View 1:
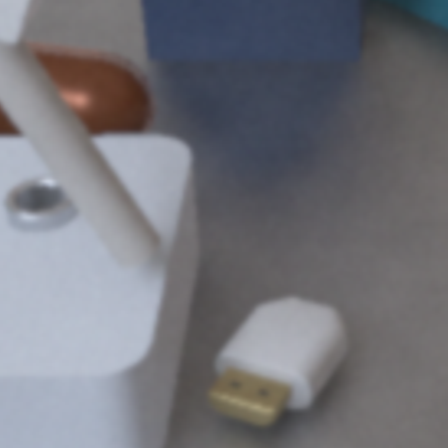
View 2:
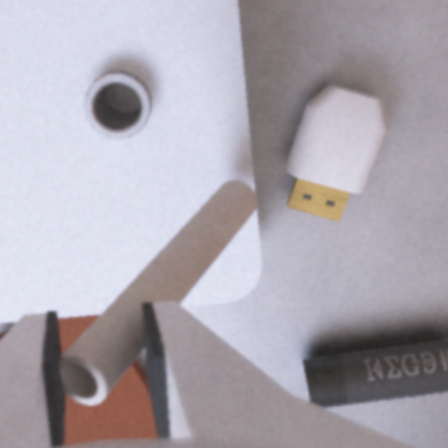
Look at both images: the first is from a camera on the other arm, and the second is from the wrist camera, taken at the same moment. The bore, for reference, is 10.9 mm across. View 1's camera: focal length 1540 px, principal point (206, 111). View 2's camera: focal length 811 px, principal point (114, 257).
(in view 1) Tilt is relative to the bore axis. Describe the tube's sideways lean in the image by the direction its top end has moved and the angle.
Left, 24°
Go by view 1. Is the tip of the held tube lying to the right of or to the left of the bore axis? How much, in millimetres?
right, 18 mm
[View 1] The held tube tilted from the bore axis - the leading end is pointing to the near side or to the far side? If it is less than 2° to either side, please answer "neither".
neither
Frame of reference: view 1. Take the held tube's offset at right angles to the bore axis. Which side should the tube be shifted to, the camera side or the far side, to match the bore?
The far side, 29 mm.
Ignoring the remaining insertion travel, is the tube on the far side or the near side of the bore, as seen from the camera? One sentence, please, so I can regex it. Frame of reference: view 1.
It is on the near side.
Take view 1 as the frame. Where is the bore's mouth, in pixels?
(40, 195)
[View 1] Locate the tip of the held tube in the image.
(138, 249)
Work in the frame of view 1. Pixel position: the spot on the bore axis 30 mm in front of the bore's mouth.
(20, 70)
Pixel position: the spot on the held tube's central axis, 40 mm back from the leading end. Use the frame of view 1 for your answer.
(29, 96)
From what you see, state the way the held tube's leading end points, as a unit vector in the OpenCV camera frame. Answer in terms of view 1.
[0.47, 0.73, 0.50]
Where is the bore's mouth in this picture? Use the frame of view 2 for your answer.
(117, 107)
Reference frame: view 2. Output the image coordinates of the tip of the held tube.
(237, 199)
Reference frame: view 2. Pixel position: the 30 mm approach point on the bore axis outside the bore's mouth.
(100, 135)
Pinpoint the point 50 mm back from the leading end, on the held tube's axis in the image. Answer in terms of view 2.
(139, 312)
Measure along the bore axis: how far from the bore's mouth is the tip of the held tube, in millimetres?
3 mm
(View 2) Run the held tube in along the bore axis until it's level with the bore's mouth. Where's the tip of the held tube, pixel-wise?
(236, 195)
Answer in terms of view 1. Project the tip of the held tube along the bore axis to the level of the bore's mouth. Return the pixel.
(140, 263)
